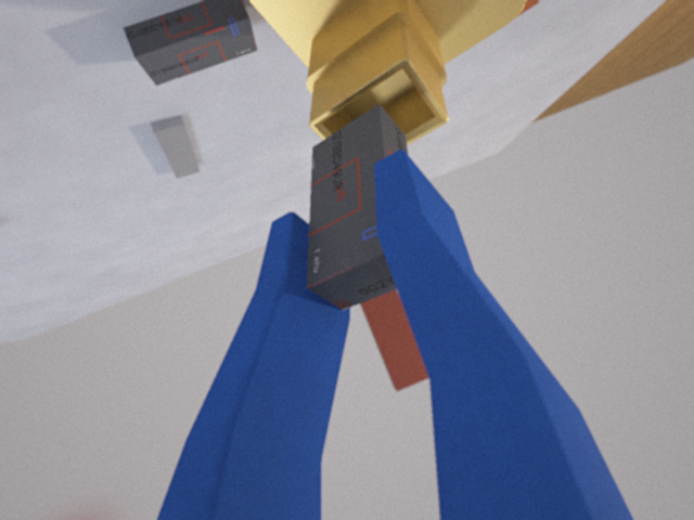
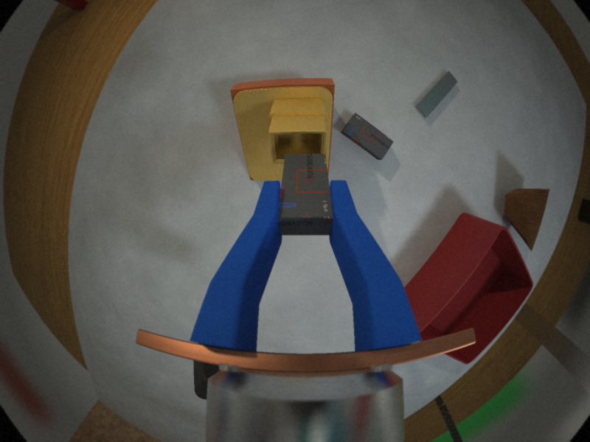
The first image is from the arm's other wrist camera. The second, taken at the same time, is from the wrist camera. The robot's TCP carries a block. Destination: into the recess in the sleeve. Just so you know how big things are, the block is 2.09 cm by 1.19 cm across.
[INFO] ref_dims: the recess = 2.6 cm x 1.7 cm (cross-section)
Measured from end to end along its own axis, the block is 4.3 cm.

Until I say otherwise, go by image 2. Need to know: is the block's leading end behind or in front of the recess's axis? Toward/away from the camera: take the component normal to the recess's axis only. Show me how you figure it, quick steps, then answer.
Image 2: tip at [305, 162], recess at [298, 148]
Image 1: tip at [358, 141], recess at [378, 123]
Let g be the gap along the axis, d the offset away from image 2's camera, and s the offset to the right in image 2
s ≈ 4.0 mm
In image 2 it looks 7.7 mm out along the axis: 0.56 g + 0.83 d - 0.02 s = 7.7
In image 1 it looks 4.0 mm out along the axis: 0.58 g - 0.7 d + 0.41 s = 4.0
Solving: g = 8.5 mm, d = 3.7 mm
Answer: behind
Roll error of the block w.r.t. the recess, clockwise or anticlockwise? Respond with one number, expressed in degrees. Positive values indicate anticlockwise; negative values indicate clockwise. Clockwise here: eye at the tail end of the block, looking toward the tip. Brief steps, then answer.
Across its tip, its midline runs from [285, 163] to [324, 162]
Matched to the recess, that would run from [285, 163] to [324, 162]
So it's rolled about 0°
Answer: 0
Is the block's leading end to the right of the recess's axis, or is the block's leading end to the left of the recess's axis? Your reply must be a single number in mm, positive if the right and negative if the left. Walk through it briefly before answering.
Tip at [305, 162], recess at [298, 148]
Gap along the axis ≈ 8.5 mm
Pushed straight in, it lands at [305, 153]
Its miss has a component of 7.1 px to the right
Scale that way ≈ 1.79 px/mm
Offset = 7.1 / 1.79 = 4.0 mm
Answer: +4.0
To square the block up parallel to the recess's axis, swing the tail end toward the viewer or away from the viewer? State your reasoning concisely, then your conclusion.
If it were straight, the block would be seen about 38° from end-on
It's seen about 35° from end-on
Its tail end leans 38 - 35 = 3° toward the viewer, so its tip points away from the viewer
Answer: away
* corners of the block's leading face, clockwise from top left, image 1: [312, 146], [379, 103], [405, 135], [340, 173]
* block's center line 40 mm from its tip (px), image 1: [365, 269]
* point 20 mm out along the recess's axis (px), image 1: [380, 173]
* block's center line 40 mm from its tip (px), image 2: [305, 220]
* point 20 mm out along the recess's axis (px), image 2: [297, 171]
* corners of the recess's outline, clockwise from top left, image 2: [273, 136], [322, 135], [320, 160], [276, 160]
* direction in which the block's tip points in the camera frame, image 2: [0.02, -0.77, 0.64]
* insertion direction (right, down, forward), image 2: [0.01, -0.79, 0.61]
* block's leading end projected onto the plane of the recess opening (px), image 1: [358, 120]
